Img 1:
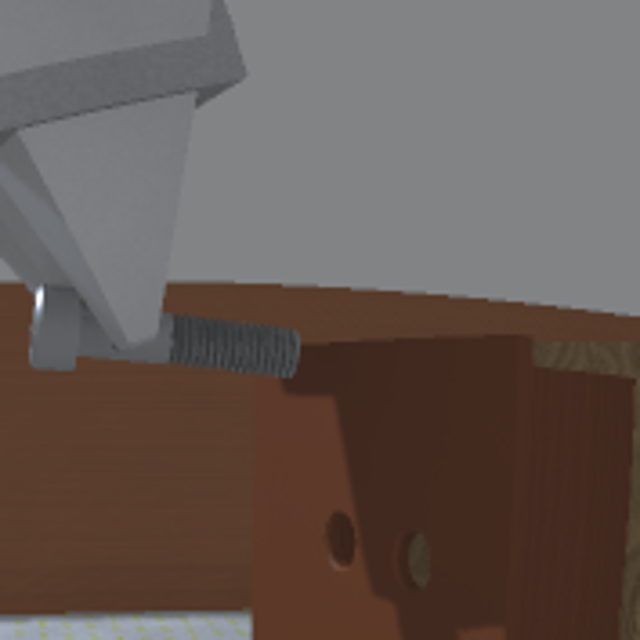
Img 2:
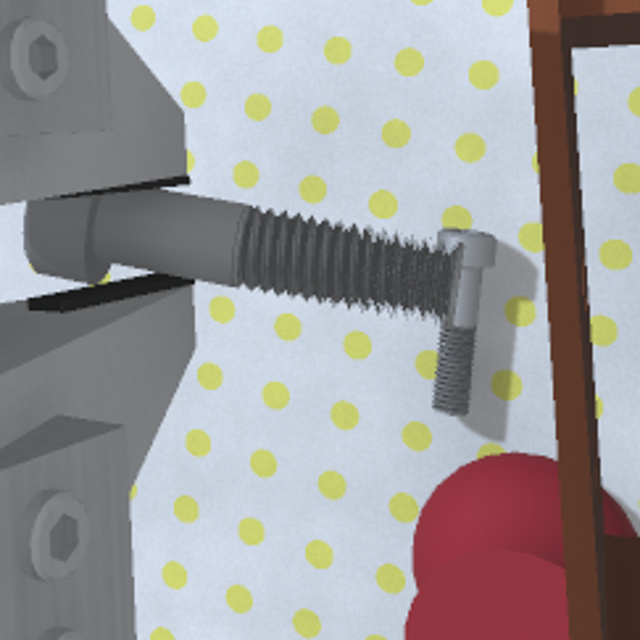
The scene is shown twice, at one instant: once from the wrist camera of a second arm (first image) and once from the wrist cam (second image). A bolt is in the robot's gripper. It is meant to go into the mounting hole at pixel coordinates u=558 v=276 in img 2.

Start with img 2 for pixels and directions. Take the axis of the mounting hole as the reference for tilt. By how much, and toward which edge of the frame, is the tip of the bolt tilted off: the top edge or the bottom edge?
11° toward the bottom edge
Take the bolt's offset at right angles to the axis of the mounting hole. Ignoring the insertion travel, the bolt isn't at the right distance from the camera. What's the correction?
Move it farther from the camera.
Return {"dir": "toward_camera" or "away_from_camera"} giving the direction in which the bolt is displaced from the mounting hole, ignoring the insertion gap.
{"dir": "toward_camera"}
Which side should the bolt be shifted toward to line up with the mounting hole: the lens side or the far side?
the far side
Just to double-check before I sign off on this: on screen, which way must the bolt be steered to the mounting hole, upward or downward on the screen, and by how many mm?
Upward, 1.0 mm
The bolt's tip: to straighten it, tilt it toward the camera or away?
Toward, by 7°.
